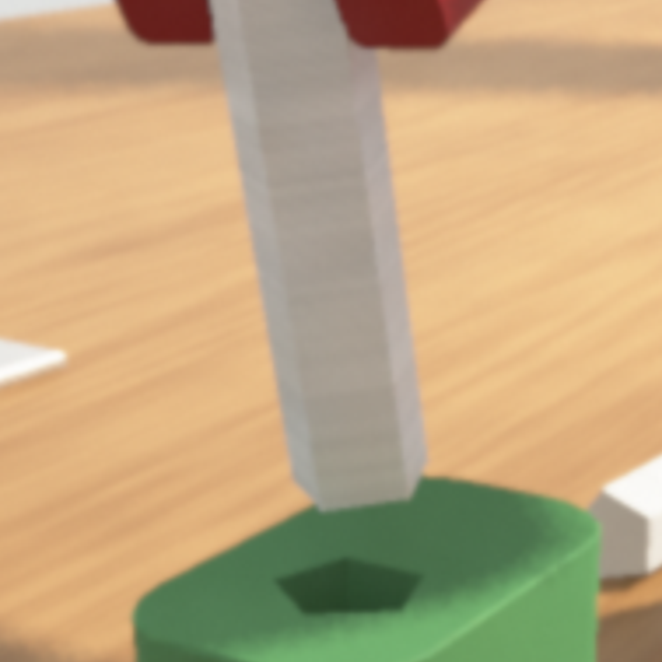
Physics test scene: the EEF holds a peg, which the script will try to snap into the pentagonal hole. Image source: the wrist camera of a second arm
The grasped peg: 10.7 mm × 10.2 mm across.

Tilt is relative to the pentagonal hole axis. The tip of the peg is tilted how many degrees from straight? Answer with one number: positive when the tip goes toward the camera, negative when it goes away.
-5°
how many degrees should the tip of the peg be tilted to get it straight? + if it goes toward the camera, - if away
+5°
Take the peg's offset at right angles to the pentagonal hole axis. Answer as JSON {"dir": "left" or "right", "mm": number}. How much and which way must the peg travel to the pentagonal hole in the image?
{"dir": "left", "mm": 1.1}
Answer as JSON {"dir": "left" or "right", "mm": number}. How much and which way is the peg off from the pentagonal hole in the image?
{"dir": "right", "mm": 1.1}
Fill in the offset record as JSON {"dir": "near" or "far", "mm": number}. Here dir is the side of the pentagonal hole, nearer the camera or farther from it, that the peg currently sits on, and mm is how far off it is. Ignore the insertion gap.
{"dir": "far", "mm": 1.6}
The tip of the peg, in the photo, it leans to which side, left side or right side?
right
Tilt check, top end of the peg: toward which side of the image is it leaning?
Left
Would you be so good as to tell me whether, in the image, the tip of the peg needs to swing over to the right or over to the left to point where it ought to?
It needs to swing 7° over to the left.
